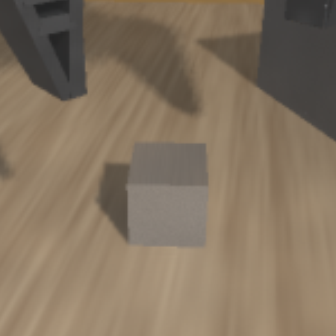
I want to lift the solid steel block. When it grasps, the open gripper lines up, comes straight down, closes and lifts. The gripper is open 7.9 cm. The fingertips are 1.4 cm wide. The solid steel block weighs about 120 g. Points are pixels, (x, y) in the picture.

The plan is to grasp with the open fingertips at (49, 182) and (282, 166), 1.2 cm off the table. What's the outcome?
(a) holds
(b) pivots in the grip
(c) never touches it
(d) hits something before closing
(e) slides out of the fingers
a
